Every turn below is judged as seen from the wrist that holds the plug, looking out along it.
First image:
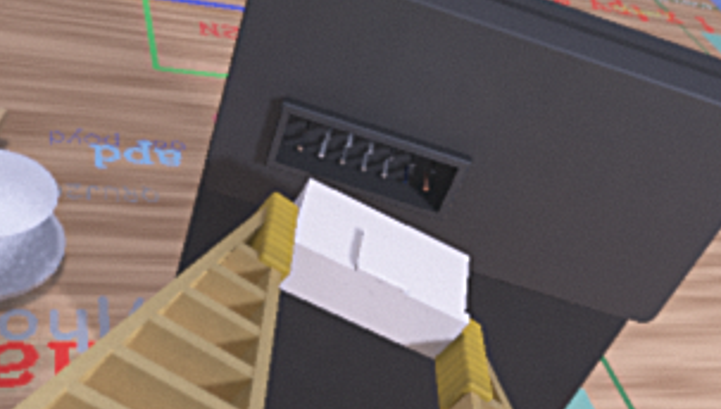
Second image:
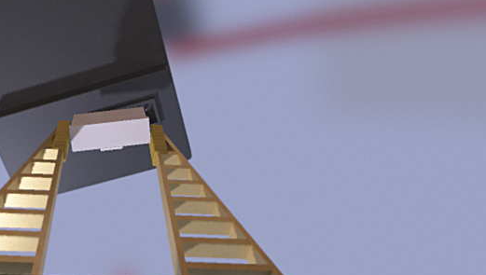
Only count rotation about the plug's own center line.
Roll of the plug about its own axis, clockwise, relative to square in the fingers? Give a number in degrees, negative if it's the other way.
-10
